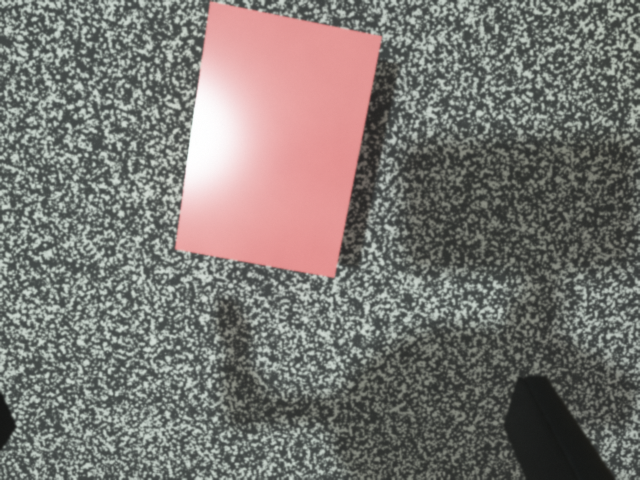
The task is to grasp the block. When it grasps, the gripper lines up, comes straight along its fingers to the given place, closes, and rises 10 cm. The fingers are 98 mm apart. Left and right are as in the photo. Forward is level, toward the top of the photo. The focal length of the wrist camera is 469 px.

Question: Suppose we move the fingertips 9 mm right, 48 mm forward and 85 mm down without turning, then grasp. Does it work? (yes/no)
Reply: yes

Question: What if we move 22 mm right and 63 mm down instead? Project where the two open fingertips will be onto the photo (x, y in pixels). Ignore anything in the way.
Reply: (199, 305) and (496, 305)

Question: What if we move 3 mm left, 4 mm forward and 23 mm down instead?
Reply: (54, 341) and (460, 341)
